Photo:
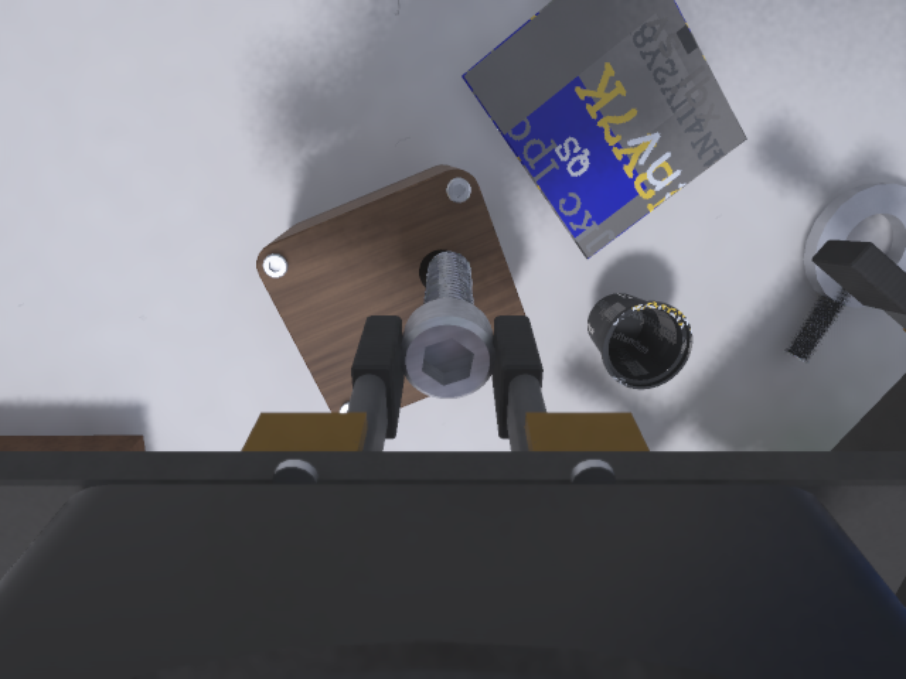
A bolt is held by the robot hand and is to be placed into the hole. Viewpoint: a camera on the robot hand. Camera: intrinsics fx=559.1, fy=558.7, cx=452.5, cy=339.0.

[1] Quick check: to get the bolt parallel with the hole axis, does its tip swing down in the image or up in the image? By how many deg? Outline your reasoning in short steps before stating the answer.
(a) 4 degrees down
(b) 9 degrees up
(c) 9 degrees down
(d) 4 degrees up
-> Tip at (449, 271)
30 mm back along its center line: (448, 320)
If it were straight, that would be at (461, 299)
The difference has a component of 21.1 px down in the image
At about 4.4 px/mm, that's 21.1 / 4.4 = 4.8 mm
Its rear end leans asin(4.8 / 30) = 9° that way, so its tip points up in the image
Answer: c
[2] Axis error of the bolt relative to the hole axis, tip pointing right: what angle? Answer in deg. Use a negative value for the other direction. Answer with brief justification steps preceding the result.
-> Tip at (449, 271)
30 mm back along its center line: (448, 320)
If it were straight, that would be at (461, 299)
The difference has a component of 13.2 px left
At about 4.55 px/mm, that's 13.2 / 4.55 = 2.9 mm
Its rear end leans asin(2.9 / 30) = 6° that way, so its tip points right
Answer: 6
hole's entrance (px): (441, 272)
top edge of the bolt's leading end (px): (449, 250)
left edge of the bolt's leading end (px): (427, 271)
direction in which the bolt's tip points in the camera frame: [0.00, -0.47, 0.88]
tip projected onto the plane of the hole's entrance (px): (448, 270)
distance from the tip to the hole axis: 1.9 mm
